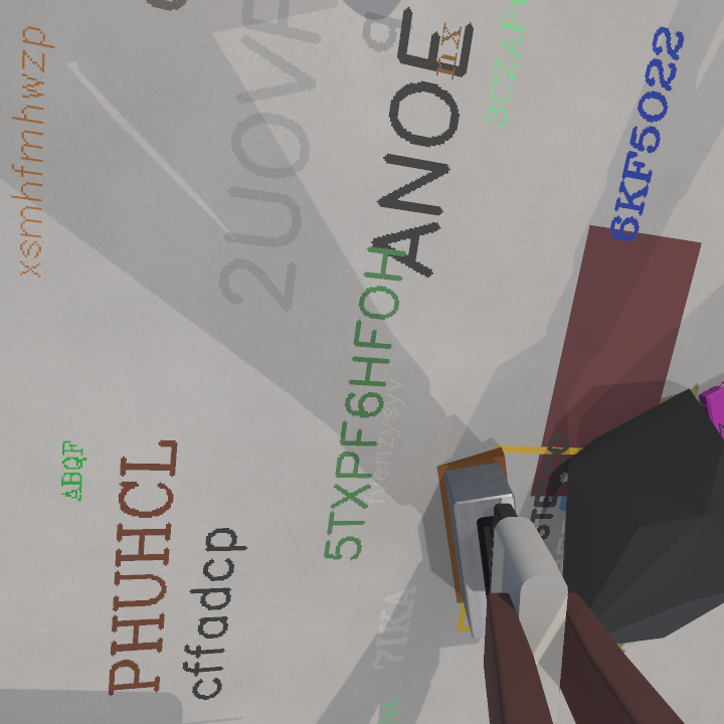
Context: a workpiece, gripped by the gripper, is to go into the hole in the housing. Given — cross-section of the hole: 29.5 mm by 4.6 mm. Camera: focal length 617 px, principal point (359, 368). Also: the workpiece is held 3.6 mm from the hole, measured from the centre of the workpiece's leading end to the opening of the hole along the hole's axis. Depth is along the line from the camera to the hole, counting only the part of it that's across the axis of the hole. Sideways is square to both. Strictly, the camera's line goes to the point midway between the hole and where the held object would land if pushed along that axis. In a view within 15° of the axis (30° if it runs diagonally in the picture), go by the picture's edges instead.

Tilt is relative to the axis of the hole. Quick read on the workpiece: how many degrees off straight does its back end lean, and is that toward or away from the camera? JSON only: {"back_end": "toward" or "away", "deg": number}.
{"back_end": "toward", "deg": 5}
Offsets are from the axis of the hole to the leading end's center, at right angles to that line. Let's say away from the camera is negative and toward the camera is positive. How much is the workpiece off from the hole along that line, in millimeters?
+4.5 mm
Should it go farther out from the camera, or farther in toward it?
Farther out from the camera, 4.5 mm.
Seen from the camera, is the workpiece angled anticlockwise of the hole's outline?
No
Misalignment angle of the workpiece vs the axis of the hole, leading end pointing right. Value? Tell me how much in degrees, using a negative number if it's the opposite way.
-1
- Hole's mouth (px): (492, 570)
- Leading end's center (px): (499, 561)
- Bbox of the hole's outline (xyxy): [476, 515, 508, 622]
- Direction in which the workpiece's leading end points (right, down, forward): [0.00, -0.23, 0.97]
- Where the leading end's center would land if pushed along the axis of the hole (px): (496, 552)
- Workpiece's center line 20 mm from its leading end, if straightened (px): (522, 624)
